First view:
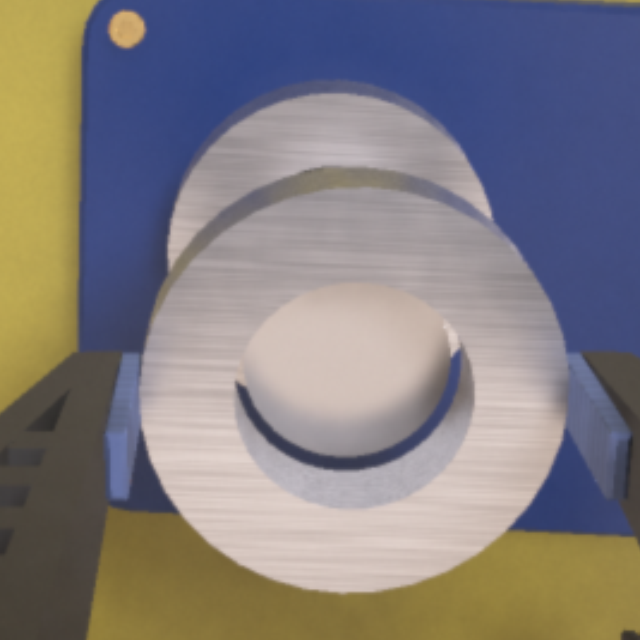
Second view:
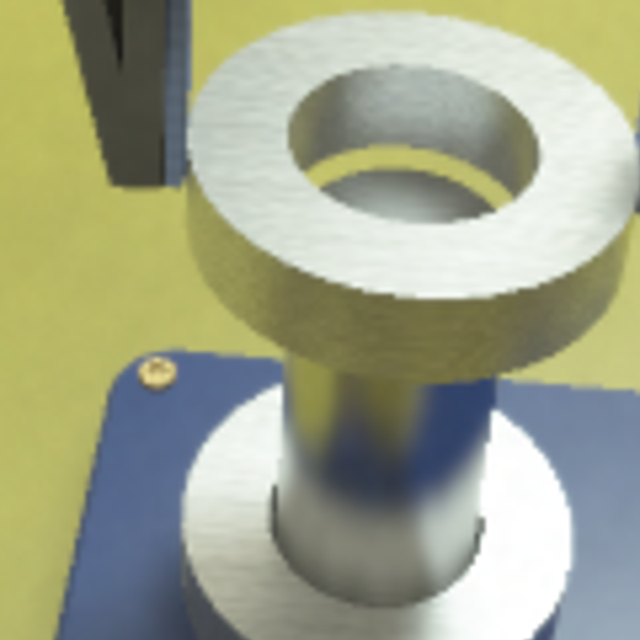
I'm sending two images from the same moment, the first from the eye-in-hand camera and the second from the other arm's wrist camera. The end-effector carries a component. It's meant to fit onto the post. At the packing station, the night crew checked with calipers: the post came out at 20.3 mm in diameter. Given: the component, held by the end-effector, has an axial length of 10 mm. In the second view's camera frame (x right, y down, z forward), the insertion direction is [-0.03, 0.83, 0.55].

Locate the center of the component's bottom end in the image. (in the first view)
(347, 365)
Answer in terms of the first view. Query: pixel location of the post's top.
(346, 361)
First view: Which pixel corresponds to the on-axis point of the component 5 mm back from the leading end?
(350, 382)
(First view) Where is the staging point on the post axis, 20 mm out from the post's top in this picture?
(358, 439)
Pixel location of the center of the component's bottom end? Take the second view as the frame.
(404, 223)
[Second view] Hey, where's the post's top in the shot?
(402, 242)
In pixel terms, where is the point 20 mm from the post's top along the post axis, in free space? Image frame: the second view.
(420, 64)
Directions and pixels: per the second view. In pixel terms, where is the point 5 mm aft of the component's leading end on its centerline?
(408, 180)
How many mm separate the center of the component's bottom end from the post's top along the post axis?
2.0 mm
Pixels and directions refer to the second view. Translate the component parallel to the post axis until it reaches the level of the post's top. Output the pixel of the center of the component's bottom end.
(402, 240)
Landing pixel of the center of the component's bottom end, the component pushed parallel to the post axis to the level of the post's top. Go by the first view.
(346, 359)
